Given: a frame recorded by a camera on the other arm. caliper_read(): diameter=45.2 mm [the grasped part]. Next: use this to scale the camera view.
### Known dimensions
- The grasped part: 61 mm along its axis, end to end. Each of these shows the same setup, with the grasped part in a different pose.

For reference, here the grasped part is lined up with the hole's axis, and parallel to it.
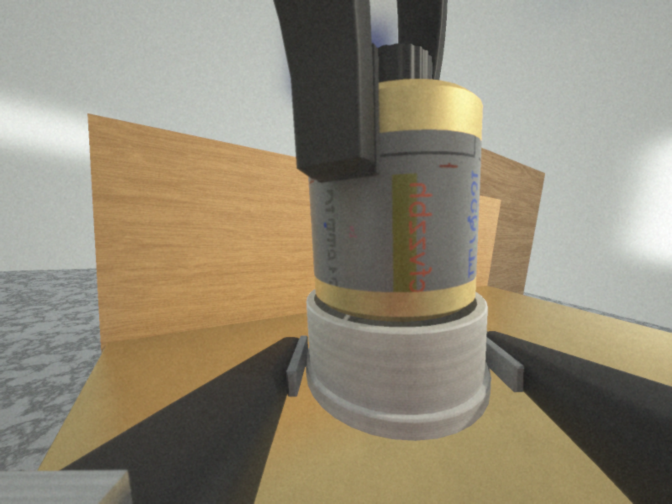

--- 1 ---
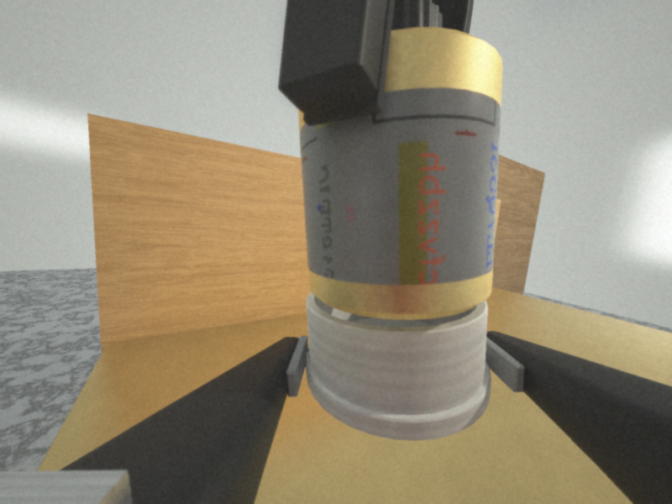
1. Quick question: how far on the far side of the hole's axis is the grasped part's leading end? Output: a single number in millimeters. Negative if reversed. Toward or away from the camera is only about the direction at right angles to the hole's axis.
-7.6
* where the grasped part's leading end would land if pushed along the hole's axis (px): (393, 301)
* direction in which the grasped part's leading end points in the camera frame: [0.05, 0.99, 0.15]

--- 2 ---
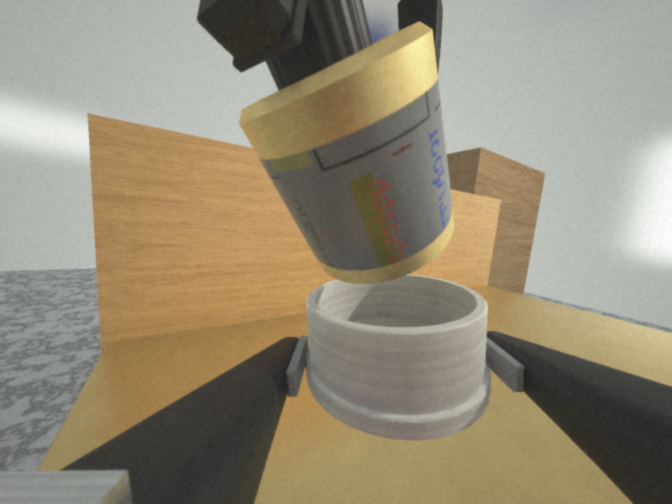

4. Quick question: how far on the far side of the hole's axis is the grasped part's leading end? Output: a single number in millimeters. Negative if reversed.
+10.7
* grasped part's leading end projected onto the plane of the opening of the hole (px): (381, 283)
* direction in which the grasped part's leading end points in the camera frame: [0.37, 0.73, 0.57]

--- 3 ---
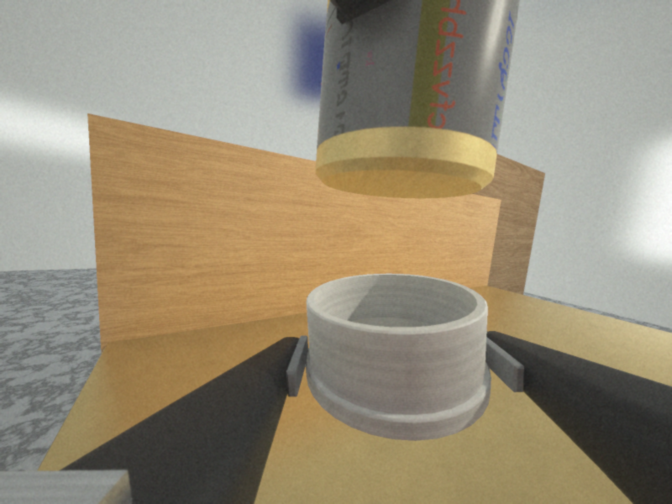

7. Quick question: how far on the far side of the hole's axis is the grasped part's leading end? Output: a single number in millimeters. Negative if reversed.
-1.9
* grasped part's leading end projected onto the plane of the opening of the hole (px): (397, 295)
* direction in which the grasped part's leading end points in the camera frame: [-0.08, 0.99, 0.10]

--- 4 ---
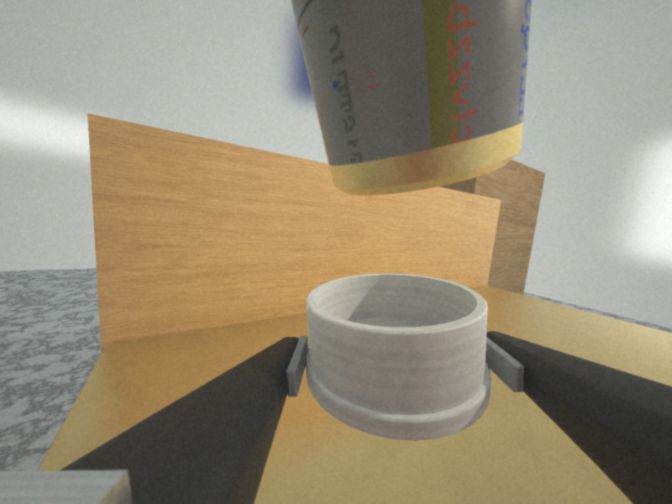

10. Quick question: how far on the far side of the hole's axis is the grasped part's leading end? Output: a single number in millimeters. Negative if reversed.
-1.4
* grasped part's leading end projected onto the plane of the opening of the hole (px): (416, 295)
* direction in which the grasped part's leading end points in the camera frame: [0.23, 0.89, 0.40]

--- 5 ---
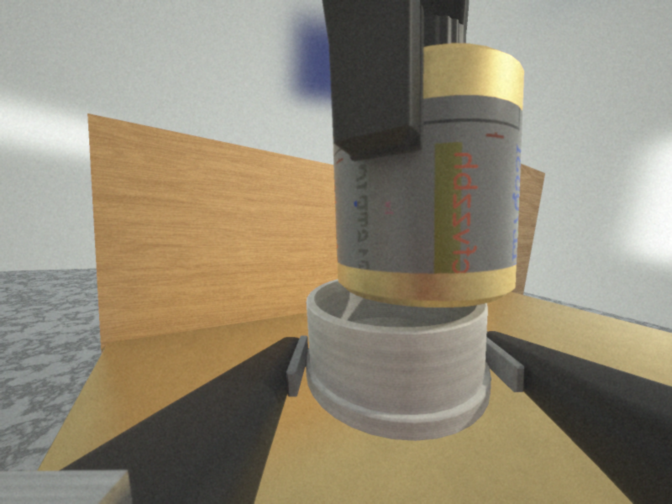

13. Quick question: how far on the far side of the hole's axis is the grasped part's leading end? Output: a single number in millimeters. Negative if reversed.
-2.4
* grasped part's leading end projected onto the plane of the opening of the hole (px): (417, 296)
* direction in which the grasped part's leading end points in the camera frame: [0.04, 0.99, 0.10]

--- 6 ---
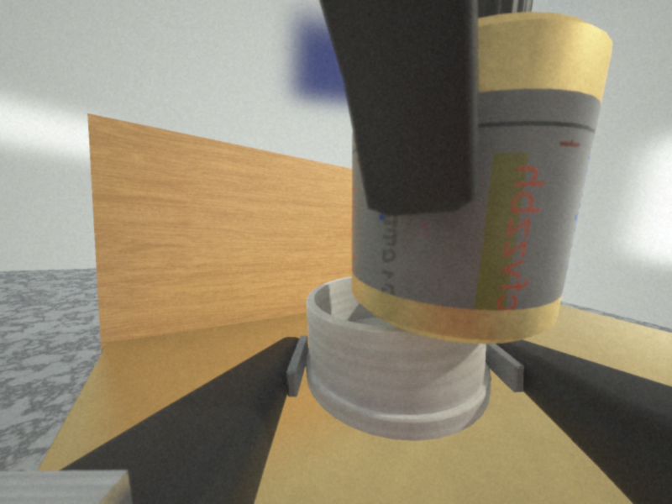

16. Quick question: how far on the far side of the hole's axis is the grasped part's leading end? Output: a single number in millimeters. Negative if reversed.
-7.7
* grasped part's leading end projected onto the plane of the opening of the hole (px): (439, 304)
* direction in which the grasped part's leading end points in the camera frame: [0.01, 0.98, 0.22]

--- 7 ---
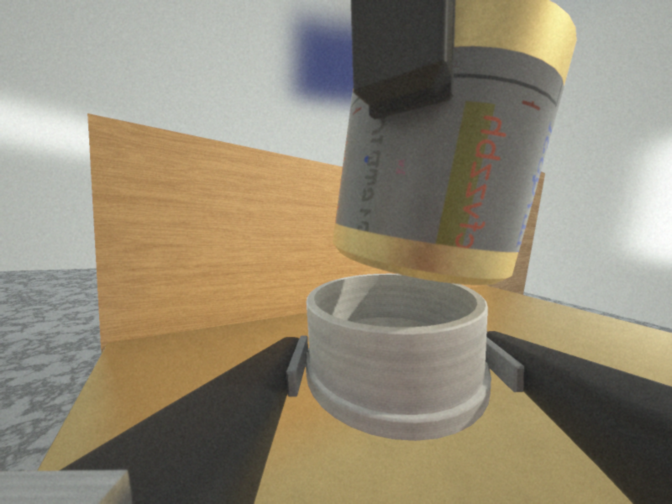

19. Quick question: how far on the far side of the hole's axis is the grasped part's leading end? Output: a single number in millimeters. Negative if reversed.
-3.7
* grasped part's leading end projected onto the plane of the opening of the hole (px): (412, 298)
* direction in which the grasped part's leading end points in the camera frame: [-0.13, 0.97, 0.18]
